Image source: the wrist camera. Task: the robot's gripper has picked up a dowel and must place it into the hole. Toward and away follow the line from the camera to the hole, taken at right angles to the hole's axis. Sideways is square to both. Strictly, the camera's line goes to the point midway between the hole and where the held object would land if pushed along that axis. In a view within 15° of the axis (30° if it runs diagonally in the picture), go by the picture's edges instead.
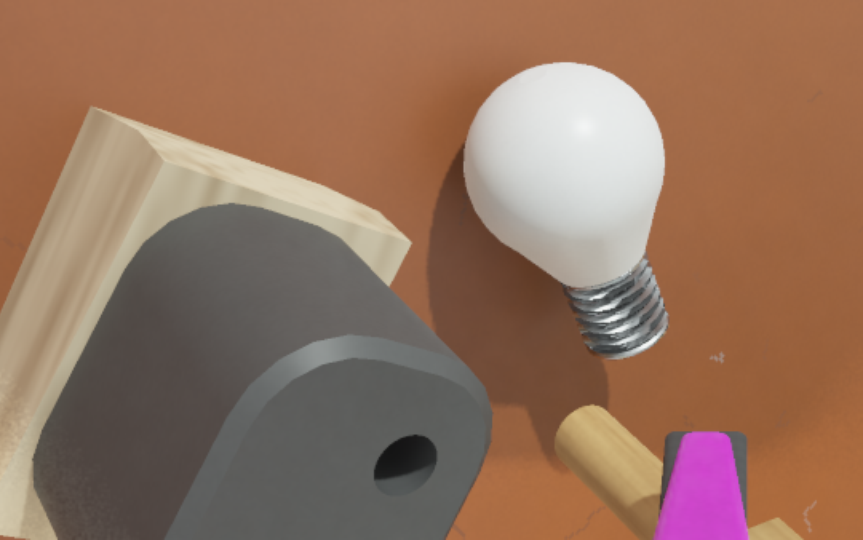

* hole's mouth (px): [405, 465]
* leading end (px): [582, 434]
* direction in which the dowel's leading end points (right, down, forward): [-0.58, -0.30, 0.76]
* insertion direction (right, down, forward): [-0.58, -0.30, 0.76]
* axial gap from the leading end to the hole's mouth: 12 mm
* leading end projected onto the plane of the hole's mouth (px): [527, 381]
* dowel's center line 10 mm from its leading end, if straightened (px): [634, 484]
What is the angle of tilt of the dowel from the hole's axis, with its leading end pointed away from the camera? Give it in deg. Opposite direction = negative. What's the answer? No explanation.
0
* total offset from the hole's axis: 15 mm
